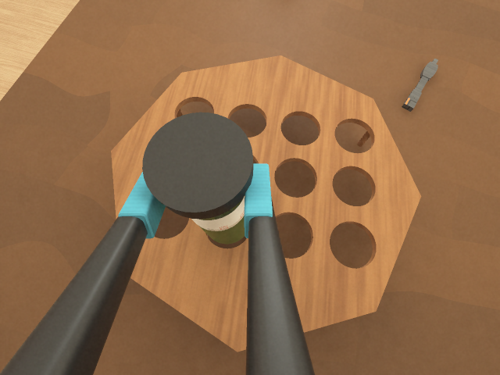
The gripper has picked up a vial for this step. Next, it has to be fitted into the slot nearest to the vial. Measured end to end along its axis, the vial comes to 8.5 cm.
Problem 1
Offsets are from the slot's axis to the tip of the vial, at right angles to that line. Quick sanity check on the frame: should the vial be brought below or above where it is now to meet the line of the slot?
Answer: Below
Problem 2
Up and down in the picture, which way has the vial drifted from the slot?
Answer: Up
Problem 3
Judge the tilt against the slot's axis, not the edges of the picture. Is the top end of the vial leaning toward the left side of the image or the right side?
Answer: Left side
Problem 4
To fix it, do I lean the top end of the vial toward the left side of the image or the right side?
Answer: Right side
